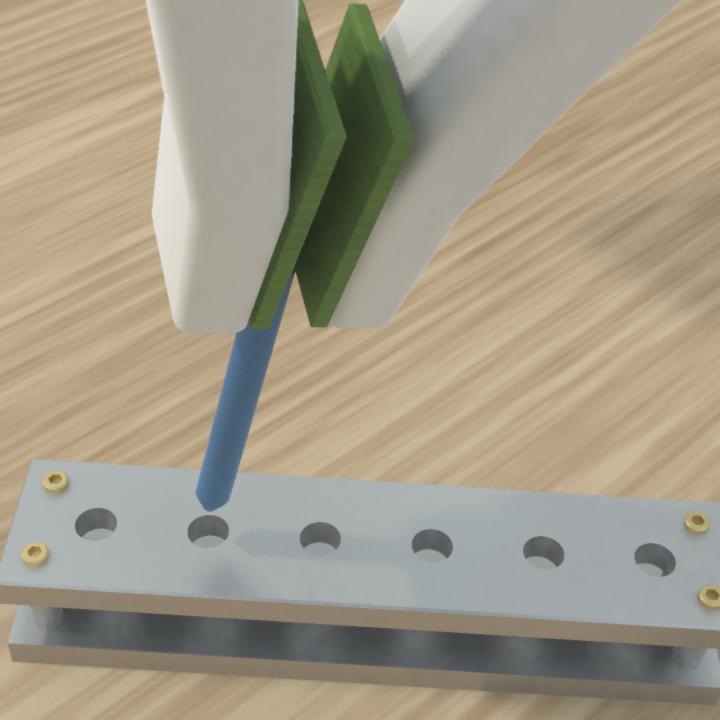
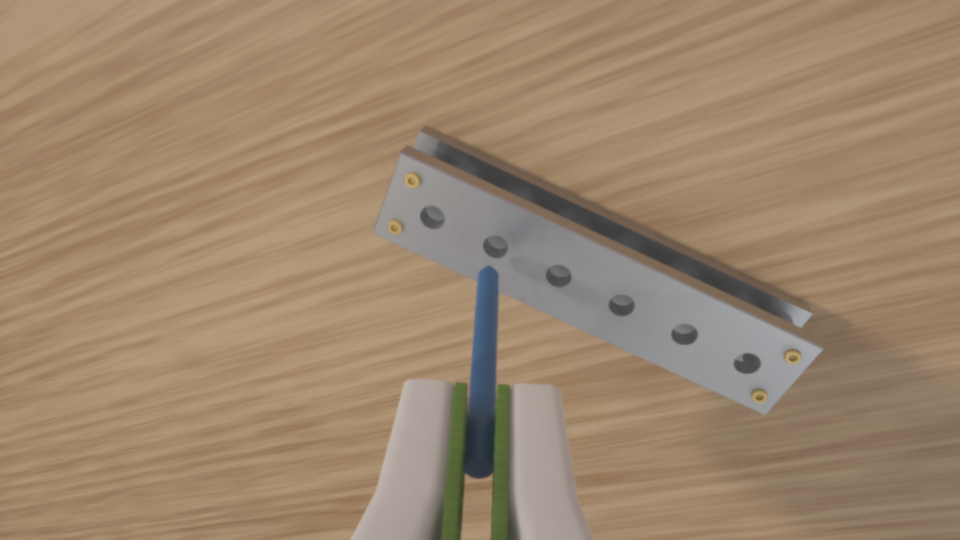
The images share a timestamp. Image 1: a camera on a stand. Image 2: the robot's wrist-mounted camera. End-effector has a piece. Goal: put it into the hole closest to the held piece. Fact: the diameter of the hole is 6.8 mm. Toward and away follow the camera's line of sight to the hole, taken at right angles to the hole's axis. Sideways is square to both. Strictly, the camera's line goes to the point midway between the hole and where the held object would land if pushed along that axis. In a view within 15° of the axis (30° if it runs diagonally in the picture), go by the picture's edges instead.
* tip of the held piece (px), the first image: (209, 505)
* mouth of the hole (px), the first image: (208, 531)
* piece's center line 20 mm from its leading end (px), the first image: (232, 423)
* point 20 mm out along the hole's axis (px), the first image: (203, 449)
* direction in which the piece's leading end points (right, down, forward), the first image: [-0.25, 0.68, 0.69]
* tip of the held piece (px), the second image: (488, 269)
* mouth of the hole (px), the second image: (495, 246)
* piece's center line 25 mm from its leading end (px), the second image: (485, 332)
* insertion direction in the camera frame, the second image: [0.22, -0.48, 0.85]
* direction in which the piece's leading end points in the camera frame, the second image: [0.04, -0.57, 0.82]
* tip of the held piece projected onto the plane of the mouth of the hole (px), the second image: (495, 253)
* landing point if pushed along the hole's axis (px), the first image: (211, 540)
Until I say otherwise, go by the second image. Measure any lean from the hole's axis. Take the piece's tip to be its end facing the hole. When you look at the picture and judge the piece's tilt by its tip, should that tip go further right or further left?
The tip should go further right.
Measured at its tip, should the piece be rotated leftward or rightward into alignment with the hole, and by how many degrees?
Rightward, 11°
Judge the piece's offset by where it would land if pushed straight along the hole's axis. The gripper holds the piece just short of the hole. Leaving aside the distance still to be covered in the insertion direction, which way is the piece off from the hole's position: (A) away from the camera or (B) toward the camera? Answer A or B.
A
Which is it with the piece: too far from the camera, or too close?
Too far from the camera, 1.8 mm.
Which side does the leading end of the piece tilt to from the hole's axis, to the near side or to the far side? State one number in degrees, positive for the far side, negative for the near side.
-1
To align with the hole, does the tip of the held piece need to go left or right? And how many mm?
0.7 mm left
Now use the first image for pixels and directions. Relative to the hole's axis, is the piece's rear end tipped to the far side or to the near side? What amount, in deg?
3° to the near side
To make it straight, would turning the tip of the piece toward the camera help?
Yes
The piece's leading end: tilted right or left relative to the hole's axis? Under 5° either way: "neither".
left
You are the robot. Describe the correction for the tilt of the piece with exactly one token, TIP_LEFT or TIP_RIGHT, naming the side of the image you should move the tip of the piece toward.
TIP_RIGHT
